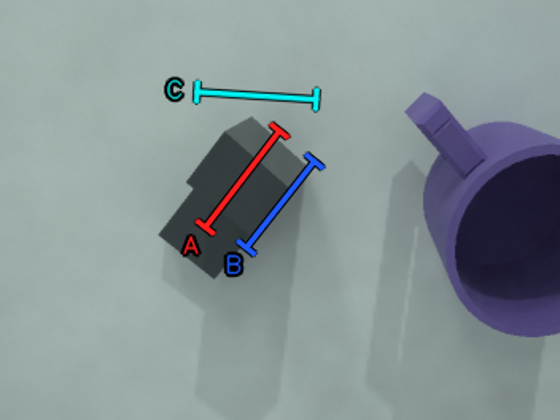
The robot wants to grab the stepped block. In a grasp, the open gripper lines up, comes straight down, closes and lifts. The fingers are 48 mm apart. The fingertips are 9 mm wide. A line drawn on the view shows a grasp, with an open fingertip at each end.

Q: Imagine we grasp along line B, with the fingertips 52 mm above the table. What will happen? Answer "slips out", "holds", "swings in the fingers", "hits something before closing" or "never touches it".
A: holds
